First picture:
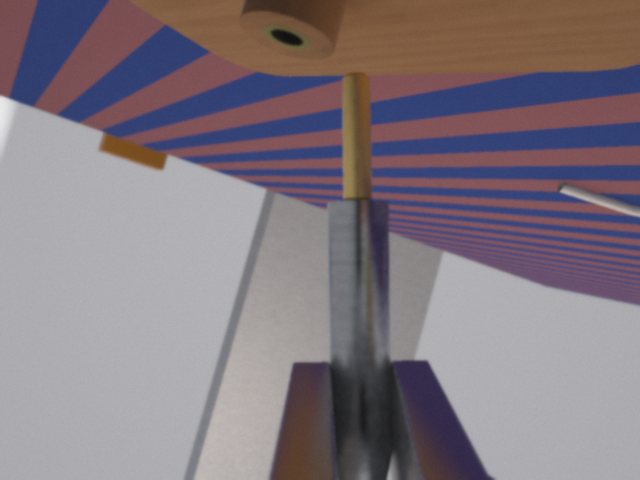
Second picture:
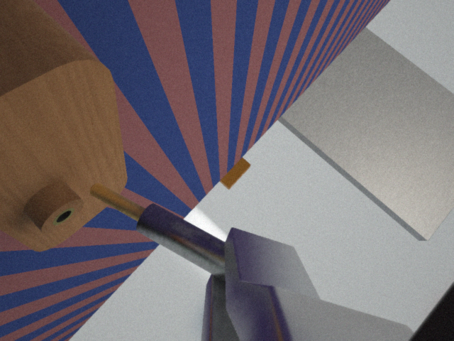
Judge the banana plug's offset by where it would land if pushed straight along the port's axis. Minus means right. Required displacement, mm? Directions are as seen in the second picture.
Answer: 10.6 mm
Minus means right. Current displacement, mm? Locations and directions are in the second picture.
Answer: -10.6 mm
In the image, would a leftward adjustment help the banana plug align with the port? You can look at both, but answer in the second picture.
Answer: Yes
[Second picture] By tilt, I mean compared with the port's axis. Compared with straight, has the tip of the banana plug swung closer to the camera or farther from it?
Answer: farther
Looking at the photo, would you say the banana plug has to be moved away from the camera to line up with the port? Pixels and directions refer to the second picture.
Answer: Yes
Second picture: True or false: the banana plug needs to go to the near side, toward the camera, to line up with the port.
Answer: False
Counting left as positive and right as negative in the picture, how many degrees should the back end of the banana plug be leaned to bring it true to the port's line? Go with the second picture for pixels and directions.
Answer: 13°
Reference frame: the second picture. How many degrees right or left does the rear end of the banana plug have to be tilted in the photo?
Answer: 13° left.
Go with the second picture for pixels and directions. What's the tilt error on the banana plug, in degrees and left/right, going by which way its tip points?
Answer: 13° left
